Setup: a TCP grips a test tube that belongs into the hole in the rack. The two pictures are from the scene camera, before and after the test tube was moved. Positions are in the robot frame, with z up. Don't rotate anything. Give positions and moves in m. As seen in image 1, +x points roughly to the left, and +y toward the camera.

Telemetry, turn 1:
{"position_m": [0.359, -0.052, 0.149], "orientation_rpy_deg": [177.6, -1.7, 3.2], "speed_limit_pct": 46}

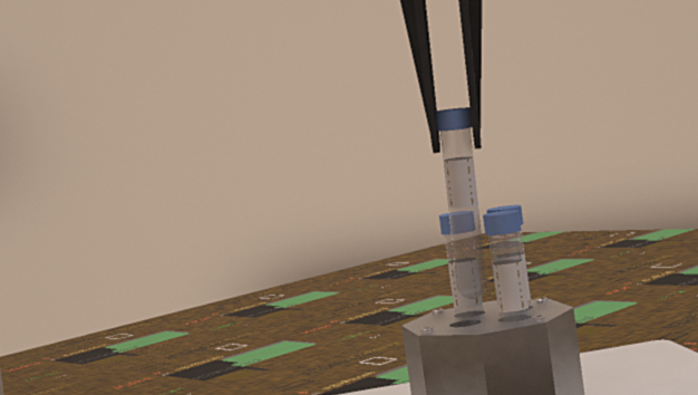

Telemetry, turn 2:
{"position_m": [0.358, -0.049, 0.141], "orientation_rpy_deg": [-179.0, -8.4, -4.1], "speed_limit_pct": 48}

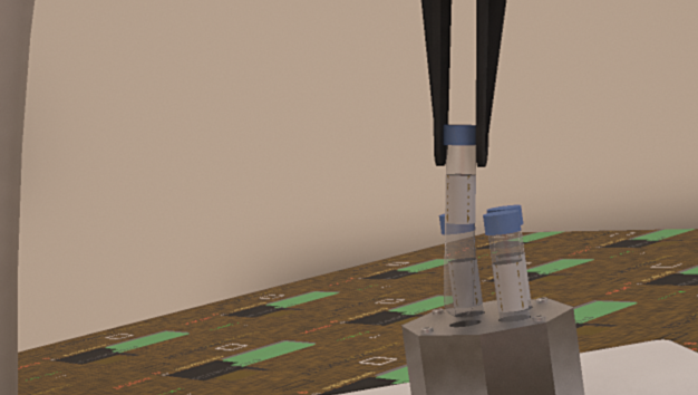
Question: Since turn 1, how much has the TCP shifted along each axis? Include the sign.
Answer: [-0.001, 0.003, -0.008]
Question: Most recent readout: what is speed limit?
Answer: 48%
